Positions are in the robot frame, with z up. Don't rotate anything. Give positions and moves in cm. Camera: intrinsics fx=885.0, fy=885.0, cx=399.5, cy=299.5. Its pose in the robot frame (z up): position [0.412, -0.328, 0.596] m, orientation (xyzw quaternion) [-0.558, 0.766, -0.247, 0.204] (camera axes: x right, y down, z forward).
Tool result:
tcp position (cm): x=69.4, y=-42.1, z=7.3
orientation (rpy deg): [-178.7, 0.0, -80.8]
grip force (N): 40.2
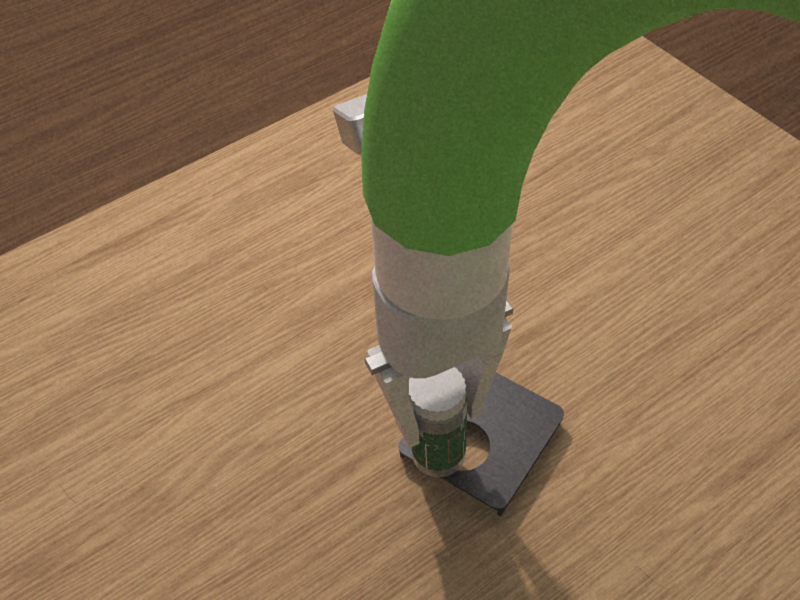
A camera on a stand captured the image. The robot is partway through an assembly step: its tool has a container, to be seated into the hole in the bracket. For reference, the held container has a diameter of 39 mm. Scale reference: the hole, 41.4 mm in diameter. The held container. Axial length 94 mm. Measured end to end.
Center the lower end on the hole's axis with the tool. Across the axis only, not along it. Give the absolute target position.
x=69.6, y=-43.9, z=7.3
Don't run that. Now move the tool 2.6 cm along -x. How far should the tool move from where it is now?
x=-2.6, y=0.0, z=0.0
